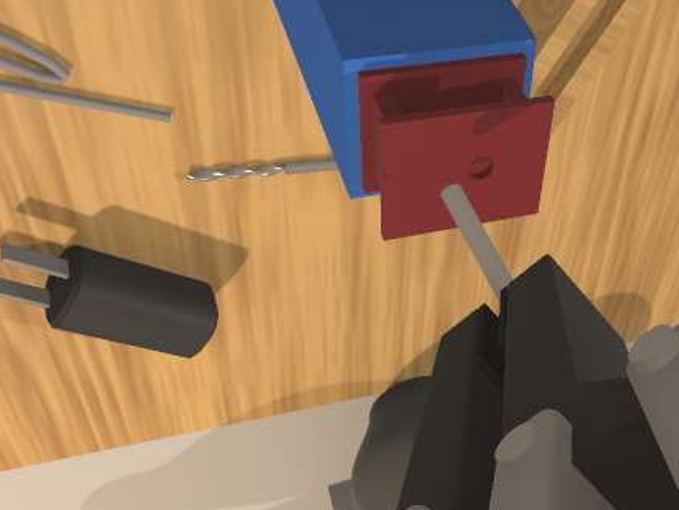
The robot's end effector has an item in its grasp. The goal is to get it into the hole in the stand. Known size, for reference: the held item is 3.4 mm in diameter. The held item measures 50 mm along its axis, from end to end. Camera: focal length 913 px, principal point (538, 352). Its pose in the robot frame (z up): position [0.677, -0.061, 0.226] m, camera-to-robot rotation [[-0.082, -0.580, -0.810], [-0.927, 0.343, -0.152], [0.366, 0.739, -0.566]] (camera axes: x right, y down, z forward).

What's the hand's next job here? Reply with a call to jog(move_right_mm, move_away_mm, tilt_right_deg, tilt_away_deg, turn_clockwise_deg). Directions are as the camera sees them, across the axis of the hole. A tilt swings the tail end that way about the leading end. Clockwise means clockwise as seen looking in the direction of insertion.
jog(6.0, 5.3, -2, -19, 0)
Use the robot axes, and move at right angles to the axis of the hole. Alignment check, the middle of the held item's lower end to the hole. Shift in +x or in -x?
-x
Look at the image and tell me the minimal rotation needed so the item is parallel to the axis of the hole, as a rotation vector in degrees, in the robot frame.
[-6, 18, 0]
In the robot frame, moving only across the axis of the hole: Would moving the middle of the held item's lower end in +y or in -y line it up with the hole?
-y
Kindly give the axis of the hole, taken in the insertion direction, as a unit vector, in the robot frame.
[0.00, 0.00, -1.00]
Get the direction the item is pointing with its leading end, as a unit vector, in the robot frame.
[0.30, 0.10, -0.95]
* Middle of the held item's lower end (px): (449, 189)
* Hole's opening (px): (480, 167)
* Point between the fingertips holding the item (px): (533, 340)
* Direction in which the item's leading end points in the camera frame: [-0.47, -0.84, 0.27]
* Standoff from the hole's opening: 7 mm
